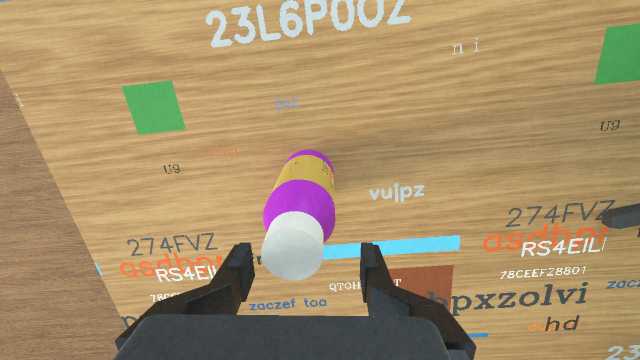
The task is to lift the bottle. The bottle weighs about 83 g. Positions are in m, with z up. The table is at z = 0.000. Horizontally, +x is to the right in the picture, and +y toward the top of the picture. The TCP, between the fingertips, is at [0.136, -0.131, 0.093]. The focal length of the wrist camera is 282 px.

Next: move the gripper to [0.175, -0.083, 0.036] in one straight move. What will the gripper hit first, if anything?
The bottle

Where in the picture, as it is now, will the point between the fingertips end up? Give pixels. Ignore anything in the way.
[374, 142]

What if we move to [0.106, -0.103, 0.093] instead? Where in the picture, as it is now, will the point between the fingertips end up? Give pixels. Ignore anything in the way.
[243, 209]

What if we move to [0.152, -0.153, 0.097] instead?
[338, 300]
